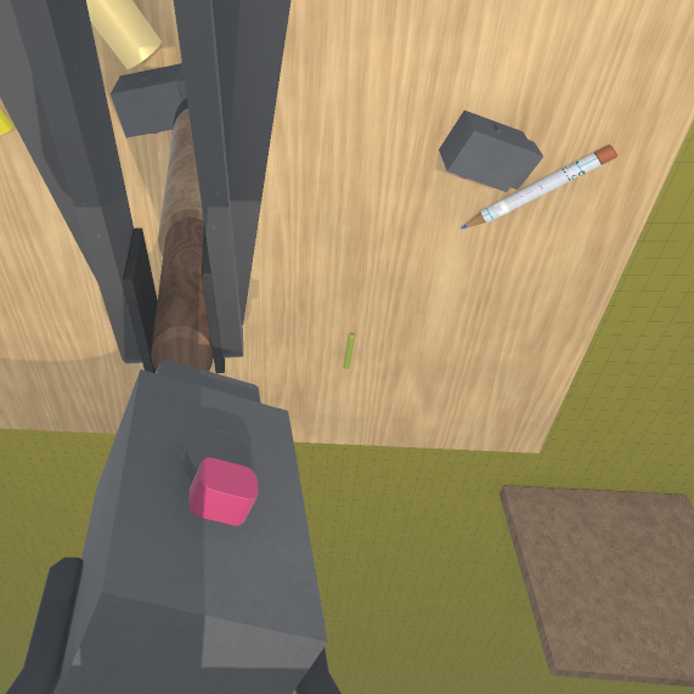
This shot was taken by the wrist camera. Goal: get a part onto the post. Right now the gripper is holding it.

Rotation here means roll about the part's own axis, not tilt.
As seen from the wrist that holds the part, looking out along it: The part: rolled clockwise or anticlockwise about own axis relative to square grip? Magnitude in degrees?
Clockwise, 18°

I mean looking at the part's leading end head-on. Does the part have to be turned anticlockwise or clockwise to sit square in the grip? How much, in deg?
Clockwise, 18°

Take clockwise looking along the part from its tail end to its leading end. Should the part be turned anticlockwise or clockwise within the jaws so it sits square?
Anticlockwise

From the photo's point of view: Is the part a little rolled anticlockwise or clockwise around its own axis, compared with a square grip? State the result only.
Clockwise

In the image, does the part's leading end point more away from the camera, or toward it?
Away
